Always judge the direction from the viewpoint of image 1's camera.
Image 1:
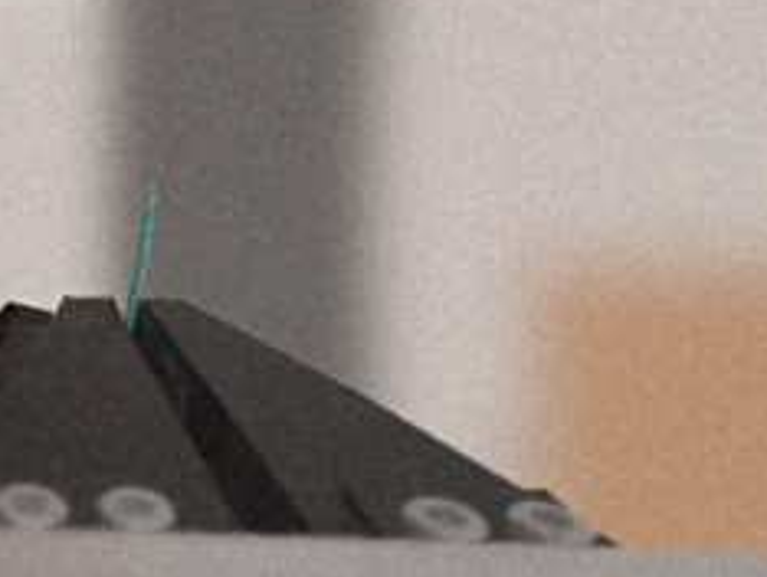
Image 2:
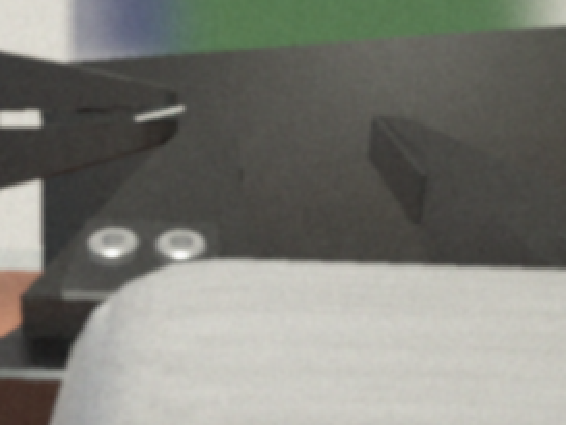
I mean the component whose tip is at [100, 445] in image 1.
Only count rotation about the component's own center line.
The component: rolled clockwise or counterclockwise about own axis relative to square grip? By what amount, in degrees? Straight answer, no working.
12.1° clockwise
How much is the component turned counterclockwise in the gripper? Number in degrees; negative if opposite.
-12.1
